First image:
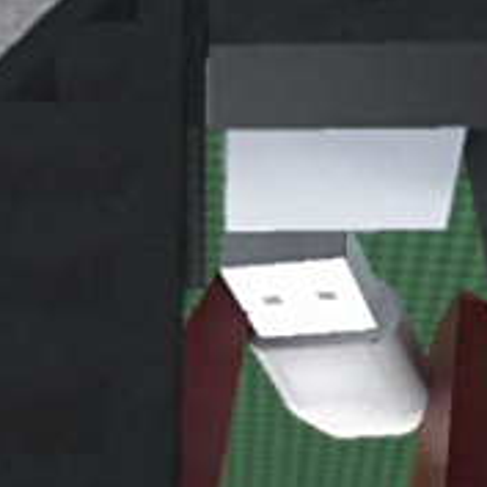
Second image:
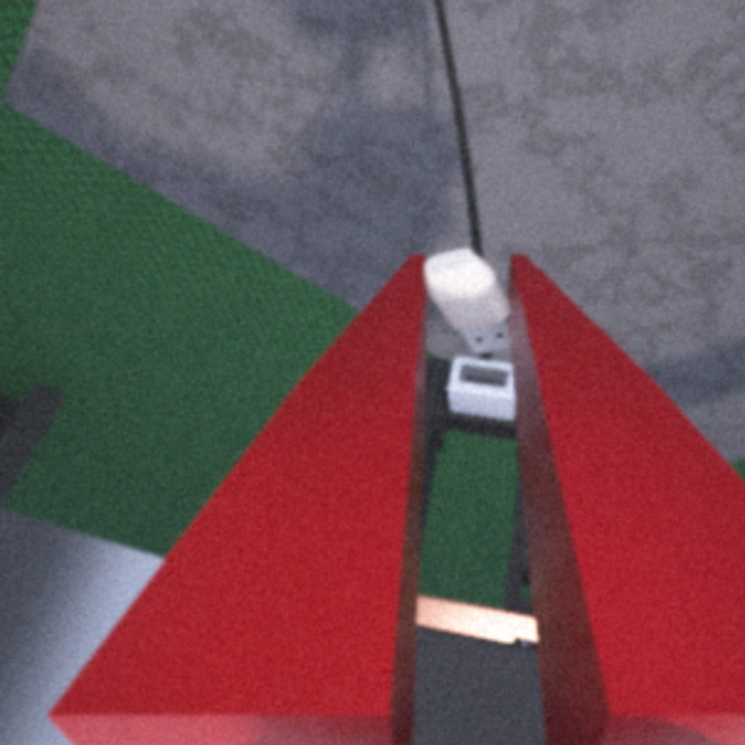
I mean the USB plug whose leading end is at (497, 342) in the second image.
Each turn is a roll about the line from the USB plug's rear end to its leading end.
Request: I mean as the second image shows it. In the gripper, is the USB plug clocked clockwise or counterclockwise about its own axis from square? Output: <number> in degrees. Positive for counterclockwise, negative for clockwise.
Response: -4
